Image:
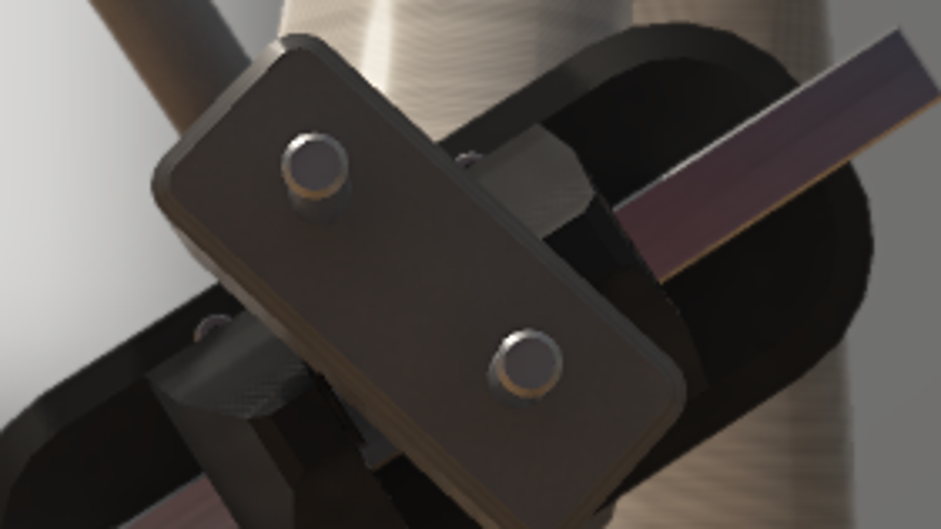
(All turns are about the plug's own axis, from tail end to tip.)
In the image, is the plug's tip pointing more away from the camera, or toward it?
Toward
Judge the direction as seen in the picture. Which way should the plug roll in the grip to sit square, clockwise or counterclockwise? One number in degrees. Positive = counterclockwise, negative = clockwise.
-15
